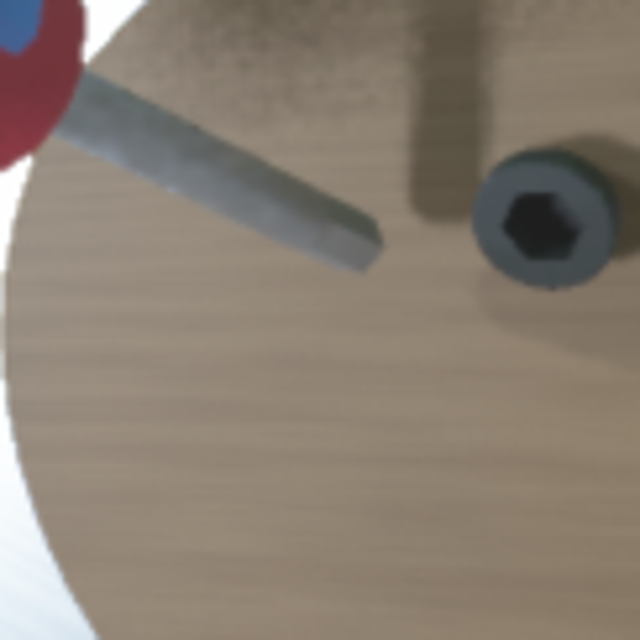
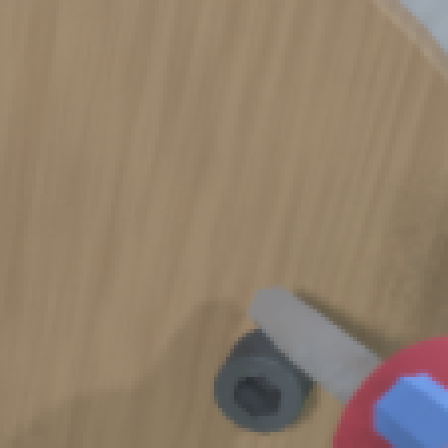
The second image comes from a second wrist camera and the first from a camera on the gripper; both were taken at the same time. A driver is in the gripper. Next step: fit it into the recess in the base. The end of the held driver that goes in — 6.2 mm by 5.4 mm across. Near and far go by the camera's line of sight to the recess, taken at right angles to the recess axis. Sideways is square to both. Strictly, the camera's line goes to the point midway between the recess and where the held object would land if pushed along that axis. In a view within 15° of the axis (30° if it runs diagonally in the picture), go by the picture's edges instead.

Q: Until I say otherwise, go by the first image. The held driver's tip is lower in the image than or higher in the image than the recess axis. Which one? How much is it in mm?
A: lower, 2.9 mm
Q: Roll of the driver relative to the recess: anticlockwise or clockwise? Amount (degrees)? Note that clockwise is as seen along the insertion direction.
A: clockwise, 11 deg
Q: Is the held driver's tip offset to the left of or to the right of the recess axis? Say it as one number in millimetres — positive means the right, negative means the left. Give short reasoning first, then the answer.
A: Tip at (356, 244), recess at (542, 226)
Gap along the axis ≈ 3.6 mm
Pushed straight in, it lands at (363, 237)
Its miss has a component of 180.1 px to the left
Scale that way ≈ 11.76 px/mm
Offset = 180.1 / 11.76 = 15.3 mm
Answer: -15.3
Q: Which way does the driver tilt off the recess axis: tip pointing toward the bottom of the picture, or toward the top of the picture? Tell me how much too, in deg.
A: down, 23 deg
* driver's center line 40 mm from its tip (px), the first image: (92, 113)
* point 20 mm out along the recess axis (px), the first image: (521, 273)
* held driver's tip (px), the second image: (271, 308)
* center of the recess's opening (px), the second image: (257, 396)
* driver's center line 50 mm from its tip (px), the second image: (425, 433)
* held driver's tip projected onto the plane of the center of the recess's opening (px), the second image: (278, 296)
